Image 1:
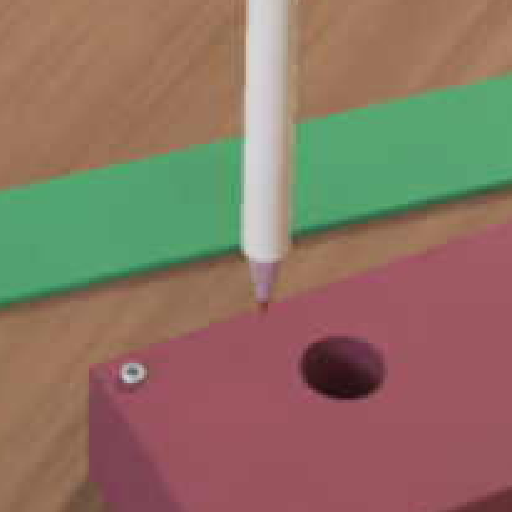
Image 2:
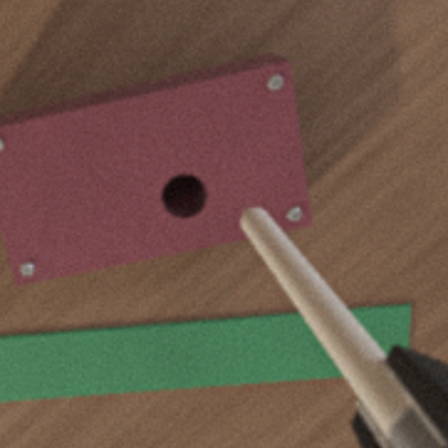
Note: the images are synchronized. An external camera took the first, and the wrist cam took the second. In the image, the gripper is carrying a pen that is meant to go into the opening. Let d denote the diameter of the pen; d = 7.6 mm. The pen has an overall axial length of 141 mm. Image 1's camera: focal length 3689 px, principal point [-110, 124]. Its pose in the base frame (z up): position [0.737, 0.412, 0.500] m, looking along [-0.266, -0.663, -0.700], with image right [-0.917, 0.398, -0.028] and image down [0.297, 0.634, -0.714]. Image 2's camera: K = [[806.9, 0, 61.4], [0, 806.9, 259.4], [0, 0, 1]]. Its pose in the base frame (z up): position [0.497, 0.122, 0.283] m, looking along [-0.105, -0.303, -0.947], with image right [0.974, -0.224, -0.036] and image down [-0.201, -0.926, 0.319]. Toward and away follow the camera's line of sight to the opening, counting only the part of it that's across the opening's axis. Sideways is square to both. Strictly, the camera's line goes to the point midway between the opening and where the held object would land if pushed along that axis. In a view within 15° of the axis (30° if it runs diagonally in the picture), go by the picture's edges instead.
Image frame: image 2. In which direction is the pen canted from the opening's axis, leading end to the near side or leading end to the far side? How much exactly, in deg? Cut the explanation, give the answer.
Near side, 1°
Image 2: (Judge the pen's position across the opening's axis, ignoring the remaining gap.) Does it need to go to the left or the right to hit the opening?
left
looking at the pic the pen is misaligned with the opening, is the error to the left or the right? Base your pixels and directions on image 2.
to the right
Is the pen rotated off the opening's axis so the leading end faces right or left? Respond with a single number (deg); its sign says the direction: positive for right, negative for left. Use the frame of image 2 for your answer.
-1
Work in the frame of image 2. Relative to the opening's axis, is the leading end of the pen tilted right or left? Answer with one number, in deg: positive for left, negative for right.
1
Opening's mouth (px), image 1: [343, 367]
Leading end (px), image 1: [263, 312]
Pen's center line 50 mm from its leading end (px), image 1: [269, 95]
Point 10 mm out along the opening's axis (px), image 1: [346, 327]
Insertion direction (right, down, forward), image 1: [0.03, 0.71, 0.70]
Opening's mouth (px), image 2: [184, 196]
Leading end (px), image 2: [243, 206]
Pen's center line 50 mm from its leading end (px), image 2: [285, 260]
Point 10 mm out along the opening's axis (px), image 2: [187, 204]
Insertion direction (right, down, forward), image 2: [0.04, -0.32, 0.95]
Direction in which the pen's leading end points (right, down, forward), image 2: [0.01, -0.32, 0.95]
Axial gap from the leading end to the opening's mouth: 20 mm
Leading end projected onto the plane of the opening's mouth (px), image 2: [232, 190]
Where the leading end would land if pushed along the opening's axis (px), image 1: [258, 390]
